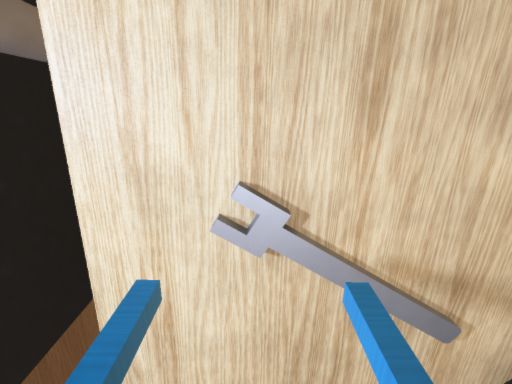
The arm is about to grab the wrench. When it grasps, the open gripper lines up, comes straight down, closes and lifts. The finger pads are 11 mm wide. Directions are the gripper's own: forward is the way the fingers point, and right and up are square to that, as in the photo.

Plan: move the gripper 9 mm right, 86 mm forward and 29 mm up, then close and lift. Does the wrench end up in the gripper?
No
